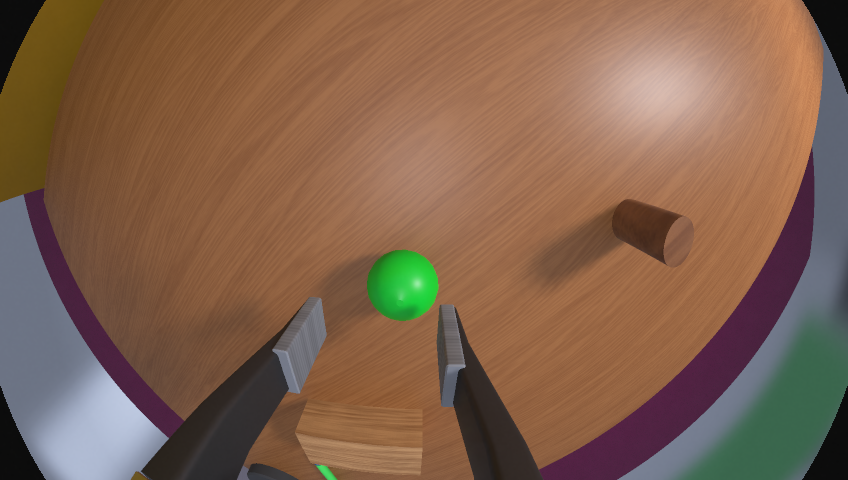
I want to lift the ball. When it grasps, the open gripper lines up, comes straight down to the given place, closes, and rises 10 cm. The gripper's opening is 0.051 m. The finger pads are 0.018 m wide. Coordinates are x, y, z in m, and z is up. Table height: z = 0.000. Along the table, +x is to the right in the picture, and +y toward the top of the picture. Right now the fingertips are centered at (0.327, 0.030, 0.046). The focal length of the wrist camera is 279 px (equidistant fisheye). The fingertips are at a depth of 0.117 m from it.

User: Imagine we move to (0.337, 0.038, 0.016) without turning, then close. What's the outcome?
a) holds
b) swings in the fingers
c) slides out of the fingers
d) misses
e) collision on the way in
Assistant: a
